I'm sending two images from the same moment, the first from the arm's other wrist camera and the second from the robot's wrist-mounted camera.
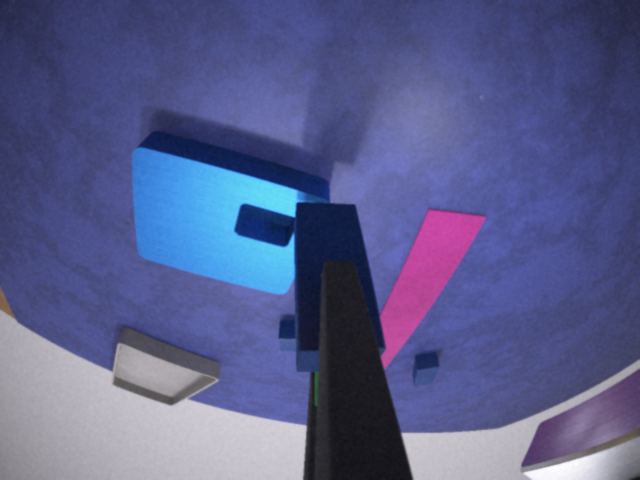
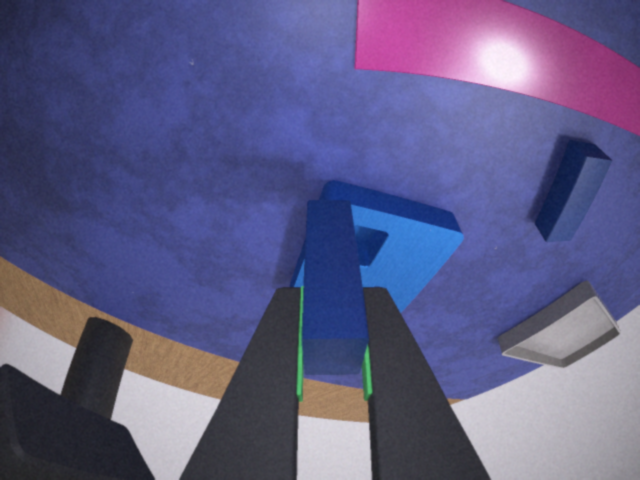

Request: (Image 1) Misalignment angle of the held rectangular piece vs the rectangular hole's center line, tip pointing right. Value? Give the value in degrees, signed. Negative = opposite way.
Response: -4
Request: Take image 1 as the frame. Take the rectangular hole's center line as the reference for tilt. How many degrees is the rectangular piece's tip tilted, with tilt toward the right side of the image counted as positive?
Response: -4°
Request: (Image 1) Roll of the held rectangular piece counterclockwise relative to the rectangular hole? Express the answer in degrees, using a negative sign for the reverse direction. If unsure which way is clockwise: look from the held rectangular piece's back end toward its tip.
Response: 16
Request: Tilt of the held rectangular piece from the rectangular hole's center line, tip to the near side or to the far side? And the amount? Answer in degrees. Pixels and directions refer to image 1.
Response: Near side, 1°
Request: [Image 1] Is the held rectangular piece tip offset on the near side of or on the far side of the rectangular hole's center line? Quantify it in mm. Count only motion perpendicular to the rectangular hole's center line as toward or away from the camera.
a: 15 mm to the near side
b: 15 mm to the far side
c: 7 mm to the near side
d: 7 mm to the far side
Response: a
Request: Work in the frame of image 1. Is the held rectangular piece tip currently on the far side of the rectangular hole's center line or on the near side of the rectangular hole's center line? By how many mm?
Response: Near side, 15 mm
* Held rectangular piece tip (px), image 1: [324, 219]
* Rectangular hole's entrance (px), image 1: [265, 226]
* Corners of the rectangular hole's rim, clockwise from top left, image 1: [241, 202], [299, 219], [286, 248], [233, 233]
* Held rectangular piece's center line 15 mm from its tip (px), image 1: [327, 251]
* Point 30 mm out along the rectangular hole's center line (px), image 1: [254, 287]
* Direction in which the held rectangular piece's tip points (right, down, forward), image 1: [-0.06, -0.72, 0.69]
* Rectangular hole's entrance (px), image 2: [360, 247]
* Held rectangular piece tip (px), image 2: [328, 223]
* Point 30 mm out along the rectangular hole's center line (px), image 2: [366, 308]
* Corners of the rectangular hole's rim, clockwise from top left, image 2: [350, 224], [389, 233], [368, 267], [332, 261]
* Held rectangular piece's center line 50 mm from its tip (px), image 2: [333, 356]
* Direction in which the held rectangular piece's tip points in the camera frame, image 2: [-0.01, -0.67, 0.75]
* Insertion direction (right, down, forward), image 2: [0.01, -0.71, 0.70]
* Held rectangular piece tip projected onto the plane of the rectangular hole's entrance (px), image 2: [328, 207]
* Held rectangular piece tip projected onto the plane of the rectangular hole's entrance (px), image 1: [323, 202]
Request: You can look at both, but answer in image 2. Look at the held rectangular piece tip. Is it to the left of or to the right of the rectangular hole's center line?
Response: Left
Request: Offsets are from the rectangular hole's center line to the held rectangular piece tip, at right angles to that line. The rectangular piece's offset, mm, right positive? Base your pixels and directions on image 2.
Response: -12 mm
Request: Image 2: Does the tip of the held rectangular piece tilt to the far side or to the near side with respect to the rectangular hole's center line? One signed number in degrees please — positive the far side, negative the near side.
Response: 4
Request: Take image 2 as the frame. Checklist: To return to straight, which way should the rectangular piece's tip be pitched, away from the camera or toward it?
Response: The tip should be pitched 4° toward the camera.
